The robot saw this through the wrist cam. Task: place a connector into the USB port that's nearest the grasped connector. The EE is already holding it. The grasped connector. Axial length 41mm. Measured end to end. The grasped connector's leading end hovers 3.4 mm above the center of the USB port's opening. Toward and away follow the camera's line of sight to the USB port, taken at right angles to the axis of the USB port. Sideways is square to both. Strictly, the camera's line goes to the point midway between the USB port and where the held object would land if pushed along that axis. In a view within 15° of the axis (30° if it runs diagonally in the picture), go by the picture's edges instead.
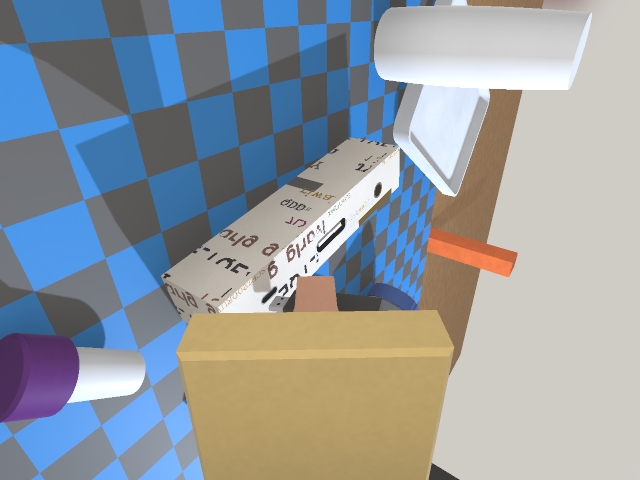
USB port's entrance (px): (269,295)
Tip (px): (272,303)
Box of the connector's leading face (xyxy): [268, 295, 277, 310]
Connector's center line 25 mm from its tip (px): (335,310)
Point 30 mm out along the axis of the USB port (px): (332,325)
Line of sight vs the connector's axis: 66.9 degrees
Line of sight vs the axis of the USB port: 55.5 degrees
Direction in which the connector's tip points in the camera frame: [-0.96, -0.05, 0.28]
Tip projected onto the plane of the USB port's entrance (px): (266,299)
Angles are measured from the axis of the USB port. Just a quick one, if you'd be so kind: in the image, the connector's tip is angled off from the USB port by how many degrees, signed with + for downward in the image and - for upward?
+18.3°
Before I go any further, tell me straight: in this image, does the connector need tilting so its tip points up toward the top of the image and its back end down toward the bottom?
Yes
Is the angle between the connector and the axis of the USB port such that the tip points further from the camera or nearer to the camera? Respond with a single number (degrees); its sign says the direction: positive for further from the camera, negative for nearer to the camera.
-9.3
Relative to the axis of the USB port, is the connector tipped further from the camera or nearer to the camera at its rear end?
Further
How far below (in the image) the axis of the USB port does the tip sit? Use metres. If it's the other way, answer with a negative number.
0.002
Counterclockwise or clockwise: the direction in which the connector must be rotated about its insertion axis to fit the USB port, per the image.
counterclockwise
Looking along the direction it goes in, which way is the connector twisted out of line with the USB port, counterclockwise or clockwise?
It's twisted 12.9° clockwise out of line.
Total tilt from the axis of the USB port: 20.4 degrees
